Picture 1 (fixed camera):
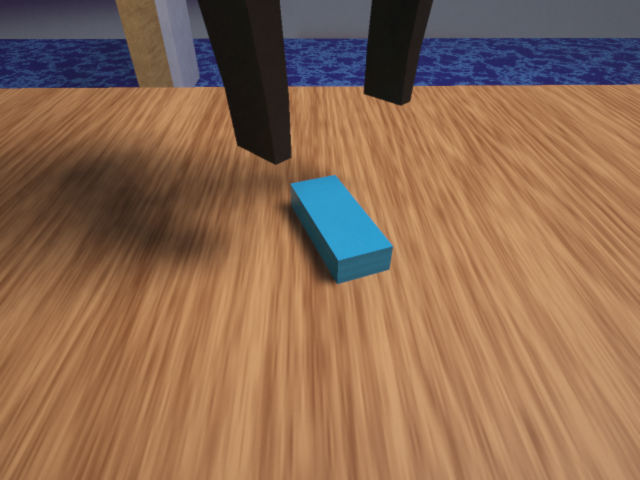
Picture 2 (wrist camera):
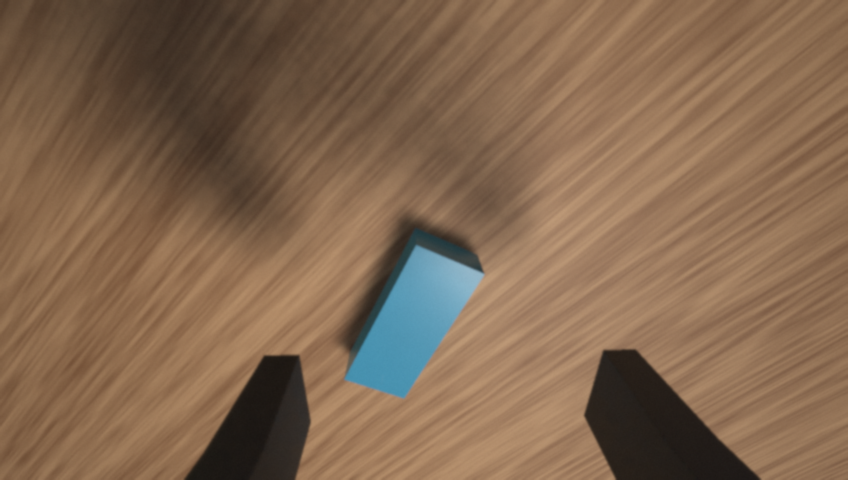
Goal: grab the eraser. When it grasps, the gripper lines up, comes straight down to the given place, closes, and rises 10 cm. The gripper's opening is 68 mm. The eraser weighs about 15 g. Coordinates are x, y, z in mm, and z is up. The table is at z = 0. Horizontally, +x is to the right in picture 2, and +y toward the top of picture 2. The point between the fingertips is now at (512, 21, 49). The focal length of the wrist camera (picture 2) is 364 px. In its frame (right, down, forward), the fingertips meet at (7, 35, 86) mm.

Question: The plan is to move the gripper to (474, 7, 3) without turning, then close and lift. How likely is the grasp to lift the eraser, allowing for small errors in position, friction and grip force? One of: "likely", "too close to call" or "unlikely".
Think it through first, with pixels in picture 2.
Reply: Open fingertips: (233, 320) and (423, 318)
Their height above the table: 3 mm
Way in: a finger hits the eraser at (448, 309).
Answer: unlikely
